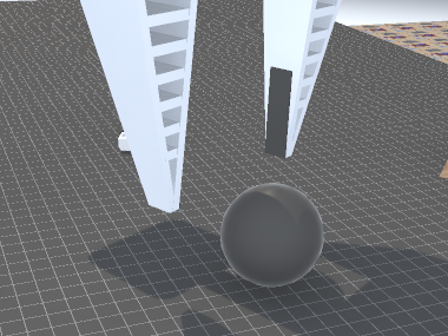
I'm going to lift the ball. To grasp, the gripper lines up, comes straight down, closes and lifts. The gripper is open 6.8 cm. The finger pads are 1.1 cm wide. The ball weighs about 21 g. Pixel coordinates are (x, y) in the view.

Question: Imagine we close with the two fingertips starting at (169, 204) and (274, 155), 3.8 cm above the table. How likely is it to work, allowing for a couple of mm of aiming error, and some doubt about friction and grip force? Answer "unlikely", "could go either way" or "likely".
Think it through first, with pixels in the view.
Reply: Way in: clear.
Between the pads: nothing. They close 0.8 cm to the side of it.
Answer: unlikely
